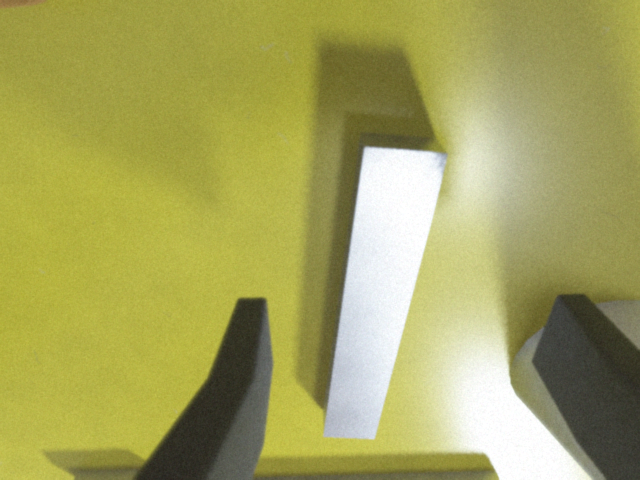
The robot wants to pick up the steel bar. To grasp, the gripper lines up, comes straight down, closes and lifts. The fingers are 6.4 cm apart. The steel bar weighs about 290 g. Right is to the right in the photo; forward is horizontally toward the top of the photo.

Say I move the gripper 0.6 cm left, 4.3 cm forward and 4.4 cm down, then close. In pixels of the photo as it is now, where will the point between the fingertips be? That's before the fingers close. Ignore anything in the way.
(372, 97)

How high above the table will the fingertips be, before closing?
0.4 cm

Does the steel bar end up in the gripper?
No.
